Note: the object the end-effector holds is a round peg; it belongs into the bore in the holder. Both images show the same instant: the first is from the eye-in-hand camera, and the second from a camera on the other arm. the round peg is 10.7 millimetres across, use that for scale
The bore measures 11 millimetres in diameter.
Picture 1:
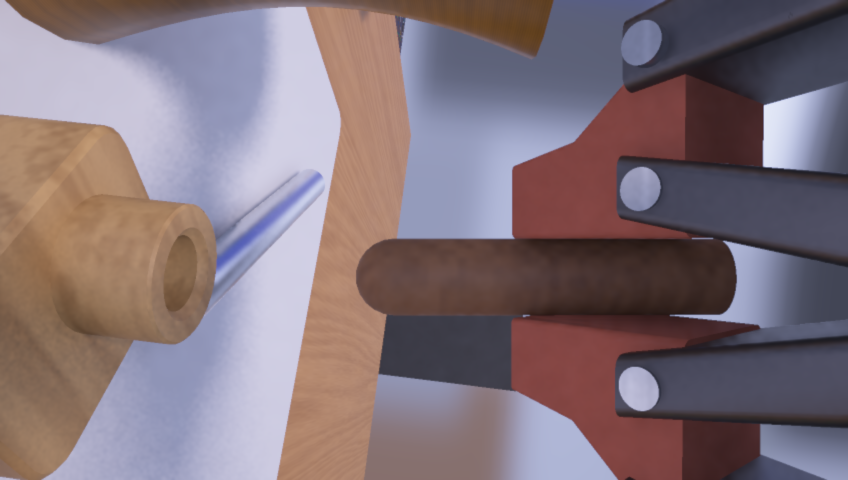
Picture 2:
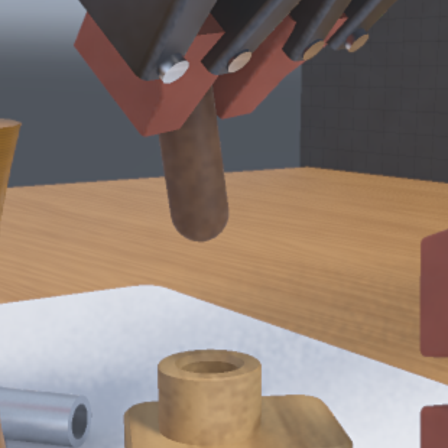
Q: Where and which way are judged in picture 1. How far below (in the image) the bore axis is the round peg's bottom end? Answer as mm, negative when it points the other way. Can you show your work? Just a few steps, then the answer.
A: Leading end at [356, 276], bore at [187, 274]
Gap along the axis ≈ 24.4 mm
Pushed straight in, it lands at [186, 257]
Its miss has a component of 17.0 px toward the top of the picture
Scale that way ≈ 7.04 px/mm
Offset = 17.0 / 7.04 = 2.4 mm
So: -2.4

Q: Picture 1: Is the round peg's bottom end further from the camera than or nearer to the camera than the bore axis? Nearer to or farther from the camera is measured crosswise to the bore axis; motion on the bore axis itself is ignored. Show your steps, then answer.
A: Picture 1: leading end at [356, 276], bore at [187, 274]
Picture 2: leading end at [203, 240], bore at [209, 363]
Let g be the gap along the axis, d the offset away from picture 1's camera, and s the offset downward in picture 1
s ≈ -2.4 mm
In picture 1 it looks 21.7 mm out along the axis: 0.91 g + 0.42 d + 0.01 s = 21.7
In picture 2 it looks -1.0 mm across the axis (right is positive): -0.71 d + 0.7 s = -1.0
Solving: g = 24.3 mm, d = -1.0 mm
So: Nearer

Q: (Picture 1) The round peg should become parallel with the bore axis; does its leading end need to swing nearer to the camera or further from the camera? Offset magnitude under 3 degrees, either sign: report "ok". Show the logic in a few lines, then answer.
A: If it were straight, the round peg would be seen about 80° from end-on
It's seen about 84° from end-on
Its rear end leans 84 - 80 = 4° further from the camera, so its leading end points nearer to the camera
So: Further

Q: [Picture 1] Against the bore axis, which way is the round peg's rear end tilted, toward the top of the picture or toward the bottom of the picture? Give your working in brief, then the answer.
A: Leading end at [356, 276]
50 mm back along its center line: [711, 276]
If it were straight, that would be at [723, 319]
The difference has a component of 42.1 px toward the top of the picture
At about 7.26 px/mm, that's 42.1 / 7.26 = 5.8 mm
Its rear end leans asin(5.8 / 50) = 7° that way, so its leading end points toward the bottom of the picture
So: Up

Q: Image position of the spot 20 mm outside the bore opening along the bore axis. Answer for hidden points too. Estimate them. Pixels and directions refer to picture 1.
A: [324, 290]

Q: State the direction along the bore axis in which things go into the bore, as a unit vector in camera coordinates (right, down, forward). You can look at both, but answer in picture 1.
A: [-0.99, -0.11, 0.06]

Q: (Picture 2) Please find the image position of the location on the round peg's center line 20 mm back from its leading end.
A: [188, 131]

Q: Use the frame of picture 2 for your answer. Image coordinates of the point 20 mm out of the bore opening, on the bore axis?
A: [209, 261]

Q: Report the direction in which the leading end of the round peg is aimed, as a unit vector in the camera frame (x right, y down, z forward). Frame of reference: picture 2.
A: [0.11, 0.95, 0.30]

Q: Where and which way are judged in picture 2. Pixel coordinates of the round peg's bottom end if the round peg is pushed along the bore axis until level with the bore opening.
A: [204, 366]

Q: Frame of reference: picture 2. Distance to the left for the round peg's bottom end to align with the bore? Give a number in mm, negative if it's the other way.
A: -1.0

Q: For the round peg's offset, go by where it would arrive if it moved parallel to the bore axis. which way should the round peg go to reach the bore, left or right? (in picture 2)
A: right
